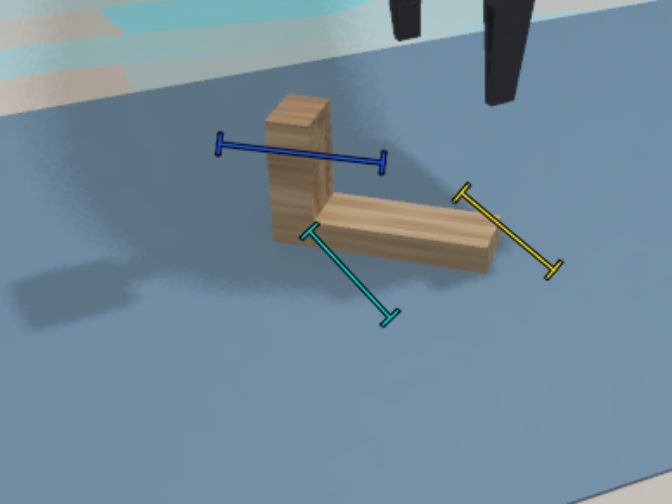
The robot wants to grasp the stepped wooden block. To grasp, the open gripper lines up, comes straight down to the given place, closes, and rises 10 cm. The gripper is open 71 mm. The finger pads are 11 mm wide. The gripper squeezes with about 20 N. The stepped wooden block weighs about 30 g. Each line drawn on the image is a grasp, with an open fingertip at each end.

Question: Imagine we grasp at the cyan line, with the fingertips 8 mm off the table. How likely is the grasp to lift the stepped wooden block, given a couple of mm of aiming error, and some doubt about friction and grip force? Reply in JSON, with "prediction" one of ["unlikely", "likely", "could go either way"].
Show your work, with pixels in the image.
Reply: Open fingertips: [309, 231] and [390, 317]
Way in: a finger hits the stepped wooden block at [302, 127].
Answer: {"prediction": "unlikely"}
